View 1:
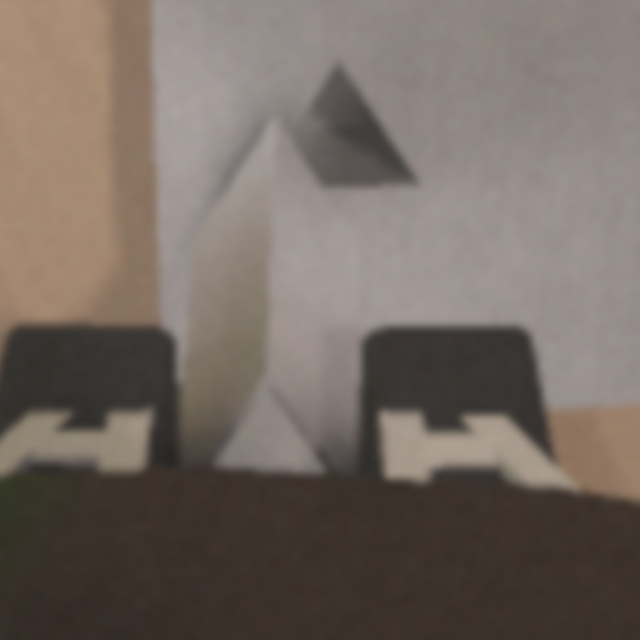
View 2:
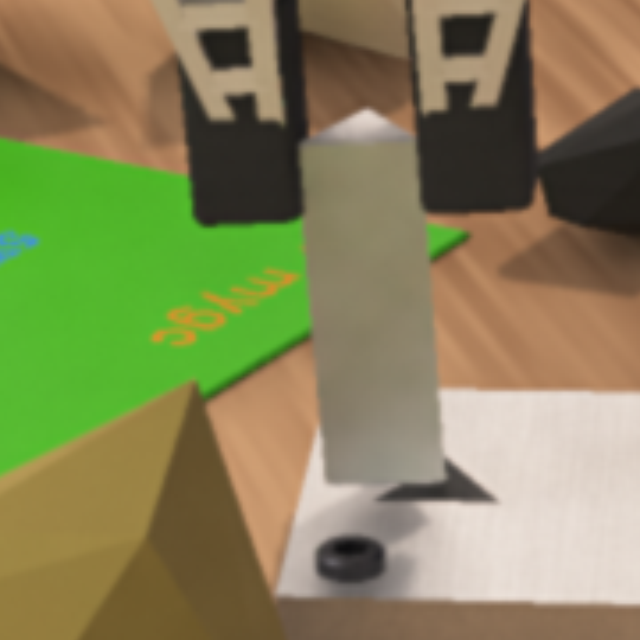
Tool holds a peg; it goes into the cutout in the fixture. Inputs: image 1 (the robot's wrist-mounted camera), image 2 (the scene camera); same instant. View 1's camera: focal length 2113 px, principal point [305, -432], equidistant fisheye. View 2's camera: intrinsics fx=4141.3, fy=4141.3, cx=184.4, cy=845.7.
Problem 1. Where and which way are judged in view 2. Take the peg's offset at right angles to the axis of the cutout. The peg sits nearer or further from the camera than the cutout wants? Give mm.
Nearer, 2 mm.
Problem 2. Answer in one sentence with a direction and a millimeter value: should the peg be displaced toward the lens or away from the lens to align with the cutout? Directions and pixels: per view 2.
It should be displaced 2 mm away from the lens.
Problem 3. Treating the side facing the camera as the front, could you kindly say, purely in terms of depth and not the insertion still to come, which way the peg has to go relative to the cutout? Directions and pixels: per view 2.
Toward the back
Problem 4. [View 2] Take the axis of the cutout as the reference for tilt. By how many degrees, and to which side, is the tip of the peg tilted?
3° to the right
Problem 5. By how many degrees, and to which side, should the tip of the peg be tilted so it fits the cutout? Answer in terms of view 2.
3° to the left
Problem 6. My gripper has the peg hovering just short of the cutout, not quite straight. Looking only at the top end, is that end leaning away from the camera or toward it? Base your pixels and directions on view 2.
Away from the camera.
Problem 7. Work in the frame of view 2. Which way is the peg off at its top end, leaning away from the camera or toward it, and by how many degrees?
Away from the camera, 2°
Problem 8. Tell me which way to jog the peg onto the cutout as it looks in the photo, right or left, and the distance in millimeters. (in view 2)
Right, 4 millimeters
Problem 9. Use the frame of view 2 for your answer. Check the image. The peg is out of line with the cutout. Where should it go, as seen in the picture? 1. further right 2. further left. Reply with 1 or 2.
1
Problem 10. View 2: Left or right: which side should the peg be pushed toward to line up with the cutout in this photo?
right
